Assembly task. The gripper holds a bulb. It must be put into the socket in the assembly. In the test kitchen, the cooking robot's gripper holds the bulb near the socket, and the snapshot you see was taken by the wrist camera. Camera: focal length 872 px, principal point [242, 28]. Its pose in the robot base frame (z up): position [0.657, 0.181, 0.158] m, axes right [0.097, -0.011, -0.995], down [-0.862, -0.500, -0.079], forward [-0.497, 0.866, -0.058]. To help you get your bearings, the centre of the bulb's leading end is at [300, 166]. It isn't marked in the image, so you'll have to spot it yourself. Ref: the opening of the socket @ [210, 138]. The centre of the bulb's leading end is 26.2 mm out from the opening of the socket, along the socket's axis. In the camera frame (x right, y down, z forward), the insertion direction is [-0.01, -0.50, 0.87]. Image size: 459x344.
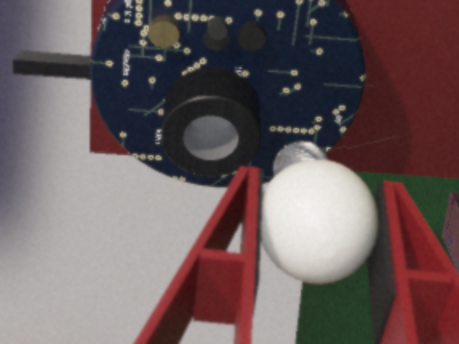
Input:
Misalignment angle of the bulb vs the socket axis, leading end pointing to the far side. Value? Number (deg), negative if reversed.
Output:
16
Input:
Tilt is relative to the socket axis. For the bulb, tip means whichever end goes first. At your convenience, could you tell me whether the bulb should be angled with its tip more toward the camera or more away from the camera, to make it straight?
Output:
Toward
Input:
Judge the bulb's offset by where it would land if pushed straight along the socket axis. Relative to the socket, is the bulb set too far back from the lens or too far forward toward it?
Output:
Too far forward toward the lens, 11.7 mm.
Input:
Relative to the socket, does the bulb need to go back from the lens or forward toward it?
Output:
Back from the lens, 11.7 mm.
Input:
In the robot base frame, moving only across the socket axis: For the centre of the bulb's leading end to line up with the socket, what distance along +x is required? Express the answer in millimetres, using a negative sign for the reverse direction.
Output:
-14.2
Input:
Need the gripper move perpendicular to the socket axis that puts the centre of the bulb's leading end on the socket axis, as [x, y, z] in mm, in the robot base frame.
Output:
[-14.2, 0.0, 18.4]
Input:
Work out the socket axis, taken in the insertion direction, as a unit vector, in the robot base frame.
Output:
[0.00, 1.00, 0.00]
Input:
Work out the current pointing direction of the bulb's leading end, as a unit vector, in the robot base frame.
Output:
[-0.29, 0.96, 0.02]
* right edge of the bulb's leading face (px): [327, 164]
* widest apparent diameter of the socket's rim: 55 px
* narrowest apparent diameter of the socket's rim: 44 px
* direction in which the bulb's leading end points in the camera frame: [-0.06, -0.23, 0.97]
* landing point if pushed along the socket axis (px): [292, 96]
